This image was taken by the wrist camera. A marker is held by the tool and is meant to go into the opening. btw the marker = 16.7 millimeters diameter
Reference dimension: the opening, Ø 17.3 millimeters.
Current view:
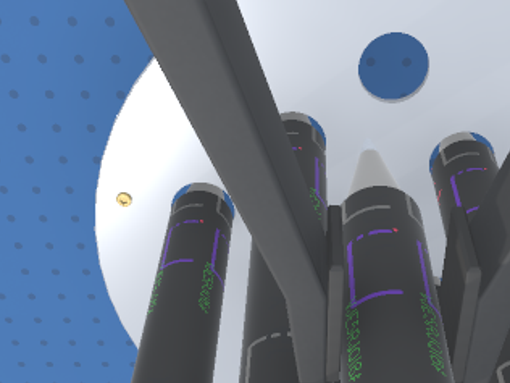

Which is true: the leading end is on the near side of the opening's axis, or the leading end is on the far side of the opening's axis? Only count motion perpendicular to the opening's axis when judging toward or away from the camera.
Far side

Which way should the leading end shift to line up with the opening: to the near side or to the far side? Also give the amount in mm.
2.5 mm to the near side

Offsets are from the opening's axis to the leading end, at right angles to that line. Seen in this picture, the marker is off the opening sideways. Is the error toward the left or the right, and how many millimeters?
Toward the left, 8.5 mm

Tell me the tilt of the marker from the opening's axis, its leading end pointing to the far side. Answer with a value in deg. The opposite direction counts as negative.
0

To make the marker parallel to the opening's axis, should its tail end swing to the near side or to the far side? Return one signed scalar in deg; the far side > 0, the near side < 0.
0

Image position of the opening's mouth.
(393, 68)

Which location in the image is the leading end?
(367, 141)

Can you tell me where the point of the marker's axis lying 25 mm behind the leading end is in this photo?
(374, 199)

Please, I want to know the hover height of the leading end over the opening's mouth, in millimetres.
30.1

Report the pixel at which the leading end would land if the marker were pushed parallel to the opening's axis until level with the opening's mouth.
(361, 85)
